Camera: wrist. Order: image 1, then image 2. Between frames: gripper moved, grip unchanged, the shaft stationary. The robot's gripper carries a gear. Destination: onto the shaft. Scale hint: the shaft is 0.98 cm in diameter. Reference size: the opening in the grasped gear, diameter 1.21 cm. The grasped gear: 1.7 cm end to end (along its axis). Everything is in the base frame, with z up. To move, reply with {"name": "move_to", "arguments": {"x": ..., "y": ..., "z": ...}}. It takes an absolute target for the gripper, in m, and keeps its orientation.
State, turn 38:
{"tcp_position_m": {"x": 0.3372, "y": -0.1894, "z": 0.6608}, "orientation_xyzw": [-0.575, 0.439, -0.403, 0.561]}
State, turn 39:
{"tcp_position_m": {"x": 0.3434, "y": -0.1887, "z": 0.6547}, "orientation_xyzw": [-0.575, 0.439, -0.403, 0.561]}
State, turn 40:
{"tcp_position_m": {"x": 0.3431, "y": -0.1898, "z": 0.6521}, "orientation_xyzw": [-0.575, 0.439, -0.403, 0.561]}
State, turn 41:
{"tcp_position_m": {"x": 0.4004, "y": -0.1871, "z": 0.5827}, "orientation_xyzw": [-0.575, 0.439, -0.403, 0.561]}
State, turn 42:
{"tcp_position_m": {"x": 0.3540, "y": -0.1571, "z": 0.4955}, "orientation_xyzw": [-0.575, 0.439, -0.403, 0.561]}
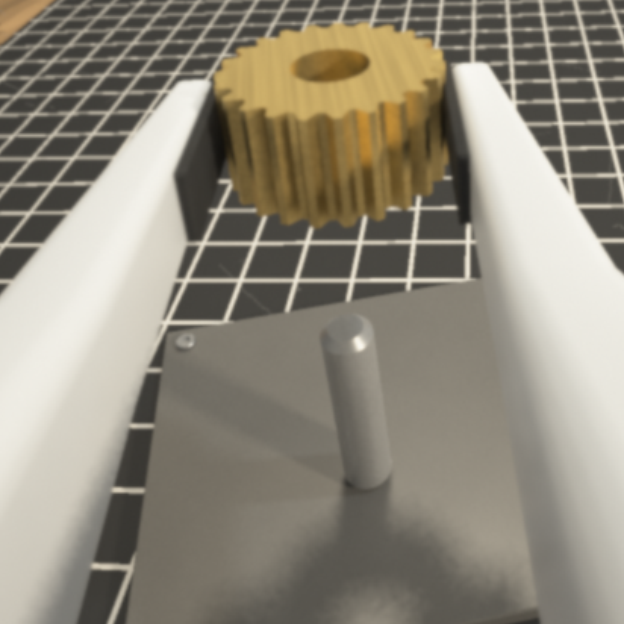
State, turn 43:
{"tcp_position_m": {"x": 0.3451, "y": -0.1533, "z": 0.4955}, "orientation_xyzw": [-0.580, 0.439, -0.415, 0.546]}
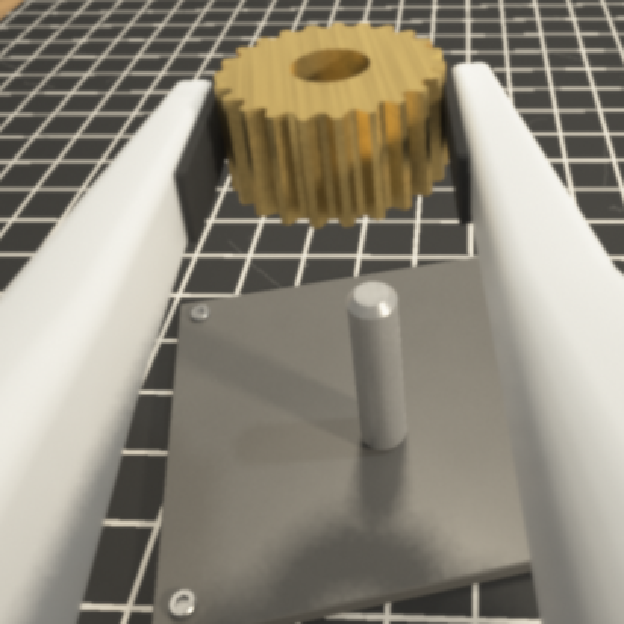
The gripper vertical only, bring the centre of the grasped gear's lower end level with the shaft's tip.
{"name": "move_to", "arguments": {"x": 0.3451, "y": -0.1533, "z": 0.4600}}
